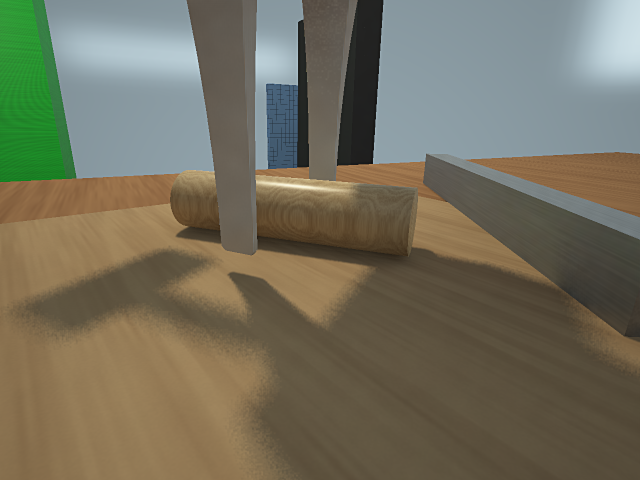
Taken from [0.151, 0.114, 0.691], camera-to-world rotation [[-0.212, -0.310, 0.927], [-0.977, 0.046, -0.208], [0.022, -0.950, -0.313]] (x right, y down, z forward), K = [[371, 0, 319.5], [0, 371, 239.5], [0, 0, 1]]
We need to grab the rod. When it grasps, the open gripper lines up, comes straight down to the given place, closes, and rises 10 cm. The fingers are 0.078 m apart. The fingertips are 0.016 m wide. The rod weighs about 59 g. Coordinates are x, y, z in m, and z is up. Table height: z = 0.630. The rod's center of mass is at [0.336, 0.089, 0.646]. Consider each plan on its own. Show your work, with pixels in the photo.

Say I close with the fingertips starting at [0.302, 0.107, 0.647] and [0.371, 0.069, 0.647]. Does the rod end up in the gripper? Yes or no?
Open fingertips: [257, 225] and [314, 192]
Their height above the table: 0.017 m
Way in: clear.
The fingers overlap it by 0.014 m from their tips.
Width at the pads: 0.031 m
Once gripped, the pads press on it about 5° from head-on.
Weight: about 59 g
Center of mass: [290, 209], 0.000 m horizontally from the middle of where it's gripped
The pads can hold that.
Answer: Yes

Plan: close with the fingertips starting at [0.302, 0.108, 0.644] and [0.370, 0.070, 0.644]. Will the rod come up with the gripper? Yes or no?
Open fingertips: [255, 233] and [312, 198]
Their height above the table: 0.014 m
Way in: clear.
The fingers overlap it by 0.018 m from their tips.
Width at the pads: 0.032 m
Once gripped, the pads press on it head-on.
Weight: about 59 g
Center of mass: [290, 209], 0.000 m horizontally from the middle of where it's gripped
The pads can hold that.
Answer: Yes
